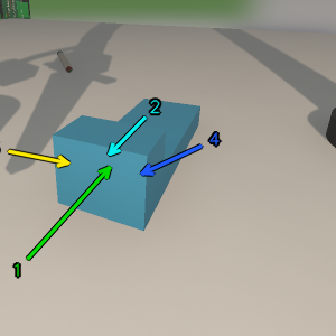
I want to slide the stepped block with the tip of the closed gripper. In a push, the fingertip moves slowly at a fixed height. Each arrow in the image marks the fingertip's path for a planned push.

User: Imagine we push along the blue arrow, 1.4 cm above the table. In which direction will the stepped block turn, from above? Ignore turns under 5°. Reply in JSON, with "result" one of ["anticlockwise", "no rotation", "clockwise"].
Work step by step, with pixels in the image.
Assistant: The push goes from (200, 146) to (142, 173).
In the image, it goes mostly left.
The center of mass is at (138, 145).
The push's line passes below the center of mass.
Pushing left, below the center of mass, turns it clockwise.
Answer: {"result": "clockwise"}
